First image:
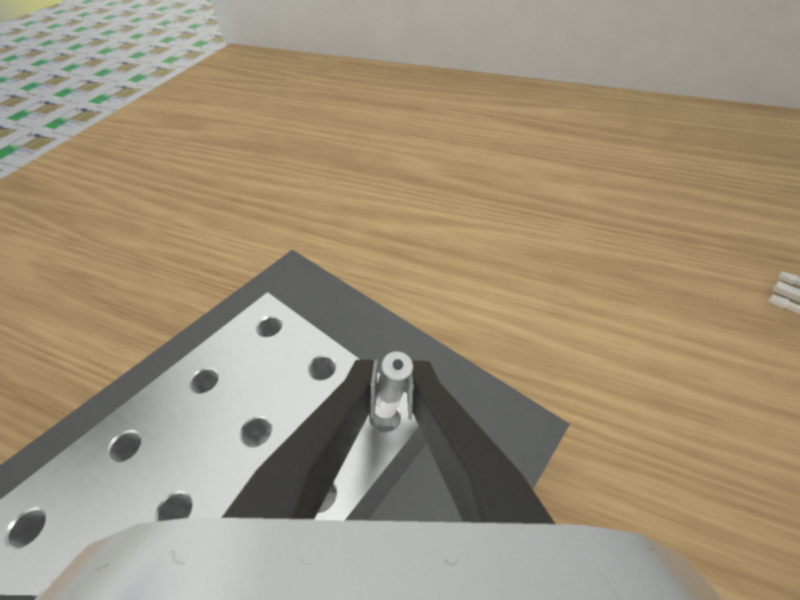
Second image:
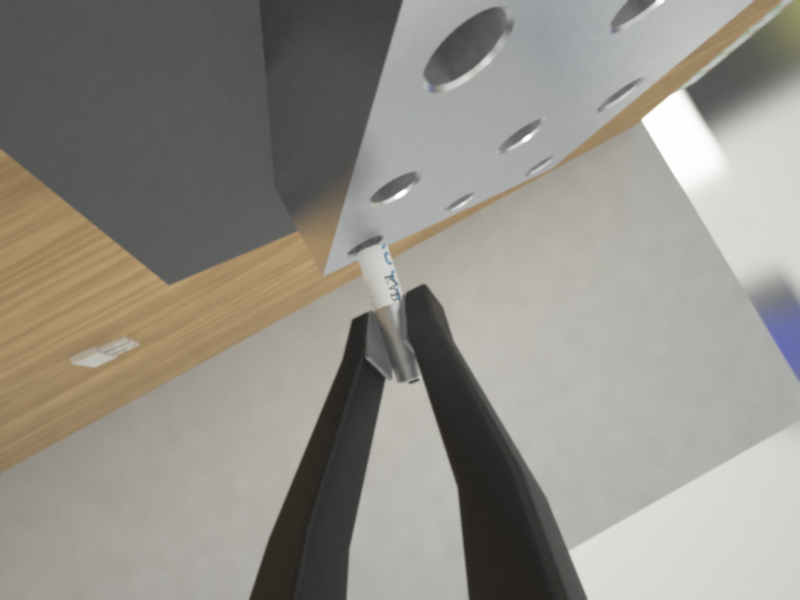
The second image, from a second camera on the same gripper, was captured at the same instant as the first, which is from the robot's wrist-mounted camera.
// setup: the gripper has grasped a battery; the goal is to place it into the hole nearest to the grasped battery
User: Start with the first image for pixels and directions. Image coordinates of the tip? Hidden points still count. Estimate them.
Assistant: (385, 406)
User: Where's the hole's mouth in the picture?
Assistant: (385, 416)
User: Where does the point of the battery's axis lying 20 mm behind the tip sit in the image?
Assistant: (390, 390)
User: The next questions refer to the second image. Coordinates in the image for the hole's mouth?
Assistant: (364, 246)
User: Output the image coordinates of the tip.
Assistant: (371, 249)
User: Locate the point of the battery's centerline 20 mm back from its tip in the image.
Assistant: (390, 307)
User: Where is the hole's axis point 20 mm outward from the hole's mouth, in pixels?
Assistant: (395, 301)
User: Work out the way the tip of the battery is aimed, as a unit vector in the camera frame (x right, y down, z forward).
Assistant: [-0.31, -0.95, 0.09]
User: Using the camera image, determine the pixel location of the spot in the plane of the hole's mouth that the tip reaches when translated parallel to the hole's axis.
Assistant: (370, 246)
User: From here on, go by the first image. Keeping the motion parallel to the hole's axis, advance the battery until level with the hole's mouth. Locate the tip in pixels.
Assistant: (385, 407)
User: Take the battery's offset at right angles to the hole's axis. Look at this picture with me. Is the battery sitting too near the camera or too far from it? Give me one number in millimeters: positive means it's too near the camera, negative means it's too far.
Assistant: -4.3 mm
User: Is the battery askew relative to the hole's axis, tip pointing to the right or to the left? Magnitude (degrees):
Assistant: left, 8°
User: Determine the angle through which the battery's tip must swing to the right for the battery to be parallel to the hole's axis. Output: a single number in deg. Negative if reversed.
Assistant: +8
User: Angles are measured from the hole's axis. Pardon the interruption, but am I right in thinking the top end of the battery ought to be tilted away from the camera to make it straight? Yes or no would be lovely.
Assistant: Yes
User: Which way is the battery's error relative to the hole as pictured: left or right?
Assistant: Right
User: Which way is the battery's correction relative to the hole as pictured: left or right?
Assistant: Left
